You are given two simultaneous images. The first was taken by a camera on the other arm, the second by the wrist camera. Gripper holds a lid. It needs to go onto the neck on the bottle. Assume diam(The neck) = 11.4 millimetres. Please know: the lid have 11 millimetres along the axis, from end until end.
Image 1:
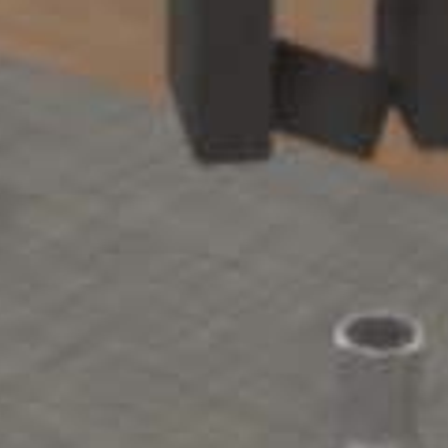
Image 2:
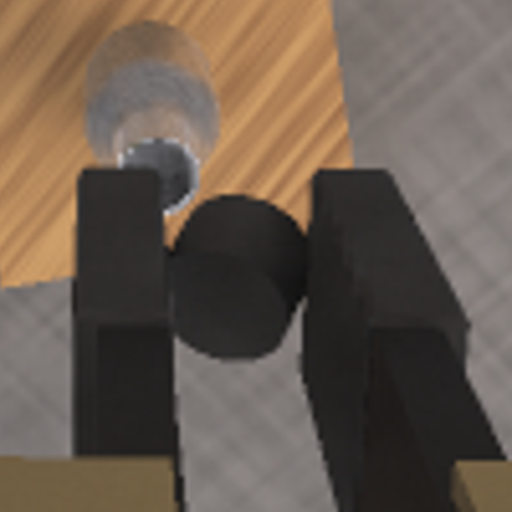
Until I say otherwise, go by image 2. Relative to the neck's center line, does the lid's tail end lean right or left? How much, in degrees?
Left, 24°
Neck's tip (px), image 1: (380, 332)
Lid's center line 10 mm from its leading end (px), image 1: (335, 65)
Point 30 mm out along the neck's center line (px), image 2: (166, 260)
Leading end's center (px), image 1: (310, 142)
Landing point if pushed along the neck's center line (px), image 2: (231, 174)
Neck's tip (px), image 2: (158, 178)
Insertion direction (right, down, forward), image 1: [-0.01, 0.94, 0.34]
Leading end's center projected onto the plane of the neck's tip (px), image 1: (305, 340)
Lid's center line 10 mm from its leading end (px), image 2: (222, 301)
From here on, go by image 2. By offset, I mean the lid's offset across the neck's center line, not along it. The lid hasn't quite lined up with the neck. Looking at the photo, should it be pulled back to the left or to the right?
It should be pulled back to the left.
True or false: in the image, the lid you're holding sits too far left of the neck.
False
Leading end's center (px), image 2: (248, 248)
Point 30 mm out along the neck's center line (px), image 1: (387, 118)
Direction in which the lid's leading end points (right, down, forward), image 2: [0.36, -0.59, 0.72]
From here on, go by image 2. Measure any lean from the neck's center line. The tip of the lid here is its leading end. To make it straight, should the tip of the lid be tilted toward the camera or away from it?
The tip should be tilted 15° away from the camera.
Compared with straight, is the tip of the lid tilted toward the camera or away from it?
The tip is tilted 15° toward the camera.
